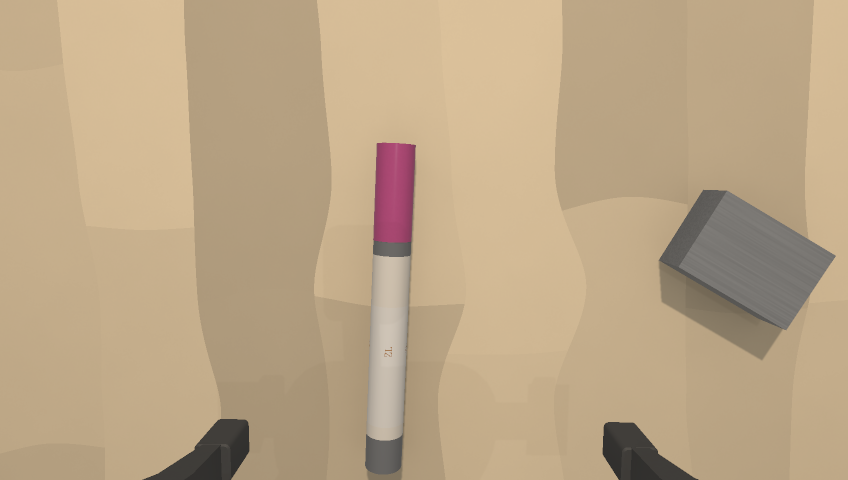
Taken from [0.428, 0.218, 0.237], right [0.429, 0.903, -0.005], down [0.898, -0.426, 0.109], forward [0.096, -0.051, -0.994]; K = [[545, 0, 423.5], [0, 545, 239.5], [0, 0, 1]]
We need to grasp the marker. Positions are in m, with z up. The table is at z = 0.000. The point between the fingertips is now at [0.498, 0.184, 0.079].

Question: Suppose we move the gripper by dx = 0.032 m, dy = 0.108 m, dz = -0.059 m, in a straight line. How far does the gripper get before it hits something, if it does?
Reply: All the way

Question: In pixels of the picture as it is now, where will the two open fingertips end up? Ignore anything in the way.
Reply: [567, 327] and [830, 329]
